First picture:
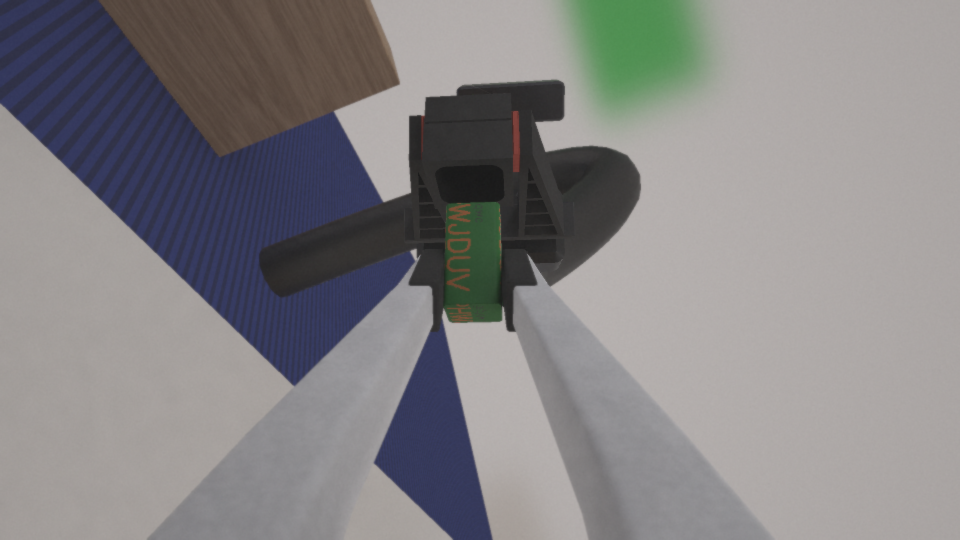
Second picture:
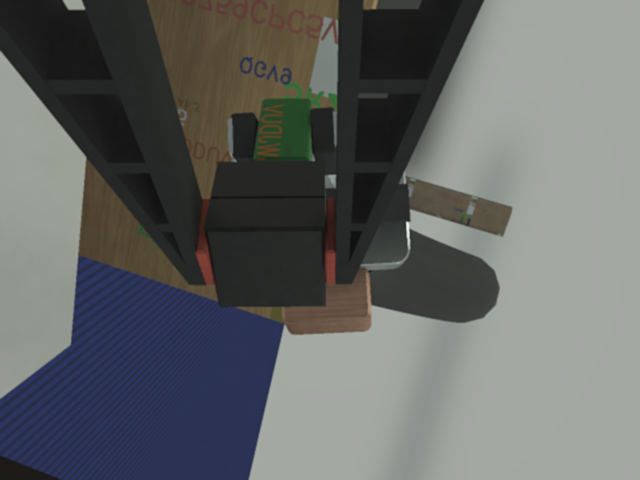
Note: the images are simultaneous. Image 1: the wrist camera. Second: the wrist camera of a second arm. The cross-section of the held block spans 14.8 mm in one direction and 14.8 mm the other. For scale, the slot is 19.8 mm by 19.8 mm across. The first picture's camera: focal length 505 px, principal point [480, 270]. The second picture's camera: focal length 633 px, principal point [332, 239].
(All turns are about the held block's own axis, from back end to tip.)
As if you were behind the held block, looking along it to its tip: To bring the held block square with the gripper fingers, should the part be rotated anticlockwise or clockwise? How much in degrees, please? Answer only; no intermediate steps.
Clockwise, 4°
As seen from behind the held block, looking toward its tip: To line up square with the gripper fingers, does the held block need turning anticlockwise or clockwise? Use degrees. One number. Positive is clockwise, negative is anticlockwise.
4
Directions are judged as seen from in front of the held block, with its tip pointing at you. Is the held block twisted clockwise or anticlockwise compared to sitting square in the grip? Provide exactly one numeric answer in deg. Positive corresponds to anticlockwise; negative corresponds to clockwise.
-4
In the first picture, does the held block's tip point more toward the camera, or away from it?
Away
